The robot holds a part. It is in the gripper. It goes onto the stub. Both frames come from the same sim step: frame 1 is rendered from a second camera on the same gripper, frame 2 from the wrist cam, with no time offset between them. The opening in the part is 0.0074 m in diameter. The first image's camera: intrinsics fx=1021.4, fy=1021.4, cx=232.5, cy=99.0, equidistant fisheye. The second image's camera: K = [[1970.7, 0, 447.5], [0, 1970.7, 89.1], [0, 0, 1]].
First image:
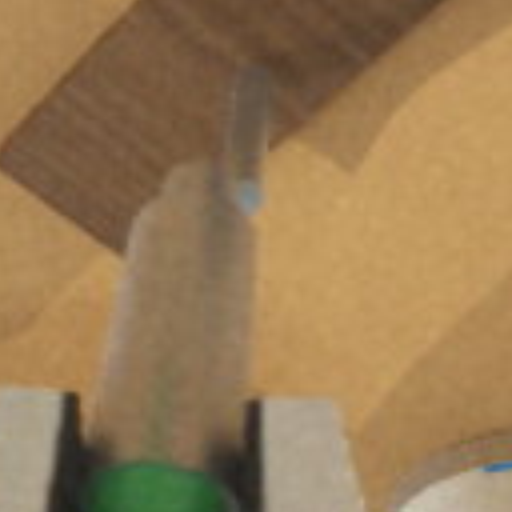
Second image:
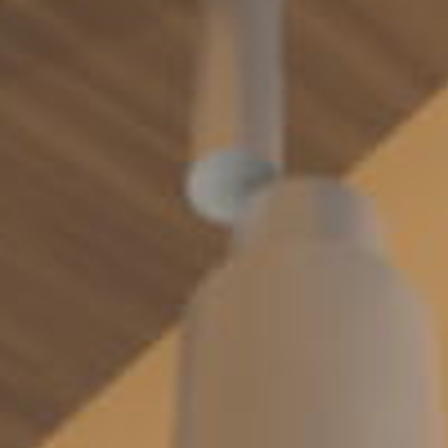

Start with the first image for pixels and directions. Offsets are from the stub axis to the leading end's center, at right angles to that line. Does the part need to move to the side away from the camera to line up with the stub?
Yes

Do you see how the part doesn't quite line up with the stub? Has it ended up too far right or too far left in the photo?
It's ended up too far left.
